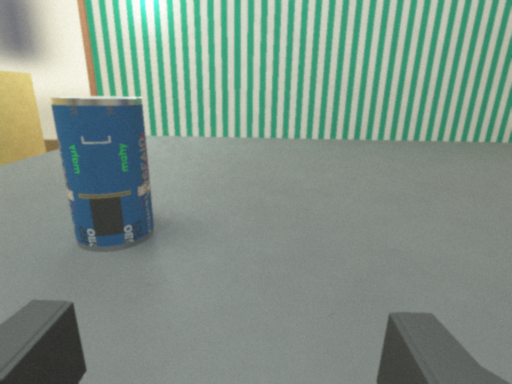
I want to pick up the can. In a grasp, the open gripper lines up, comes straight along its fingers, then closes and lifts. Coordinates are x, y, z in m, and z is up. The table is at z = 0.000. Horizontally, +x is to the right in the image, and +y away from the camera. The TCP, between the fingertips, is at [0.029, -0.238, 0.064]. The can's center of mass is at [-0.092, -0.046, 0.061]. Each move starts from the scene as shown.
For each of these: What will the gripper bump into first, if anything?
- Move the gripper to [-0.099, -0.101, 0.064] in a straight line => Nothing
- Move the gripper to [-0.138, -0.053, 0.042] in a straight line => The can
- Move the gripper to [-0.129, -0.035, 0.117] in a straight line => The can
